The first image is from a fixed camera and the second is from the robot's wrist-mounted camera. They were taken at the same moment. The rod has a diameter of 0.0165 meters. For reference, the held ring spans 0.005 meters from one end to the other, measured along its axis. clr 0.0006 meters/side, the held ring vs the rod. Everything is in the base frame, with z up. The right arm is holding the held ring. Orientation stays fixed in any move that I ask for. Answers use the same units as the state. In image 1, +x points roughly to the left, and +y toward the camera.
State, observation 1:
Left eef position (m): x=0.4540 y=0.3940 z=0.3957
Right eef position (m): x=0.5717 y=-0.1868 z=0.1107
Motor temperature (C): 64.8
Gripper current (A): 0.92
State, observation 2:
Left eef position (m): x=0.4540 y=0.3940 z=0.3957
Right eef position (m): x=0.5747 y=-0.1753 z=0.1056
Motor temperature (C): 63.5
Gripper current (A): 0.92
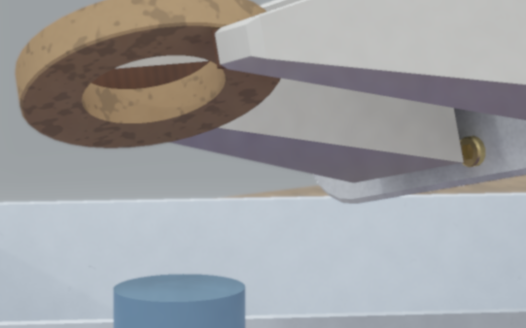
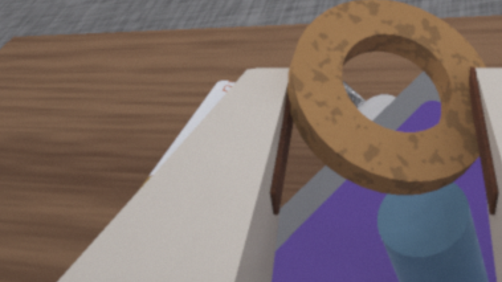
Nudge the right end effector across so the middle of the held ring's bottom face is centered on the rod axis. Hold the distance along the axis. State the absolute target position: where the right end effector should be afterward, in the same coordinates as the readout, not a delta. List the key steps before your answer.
Now at x=0.5747 y=-0.1753 z=0.1056
Move by x=-0.0030 y=-0.0026 z=0.0000
x: 0.5747 - 0.0030 = 0.5717
y: -0.1753 - 0.0026 = -0.1779
z: 0.1056 + 0.0000 = 0.1056
So: x=0.5717 y=-0.1779 z=0.1056
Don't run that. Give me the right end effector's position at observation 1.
x=0.5717 y=-0.1868 z=0.1107
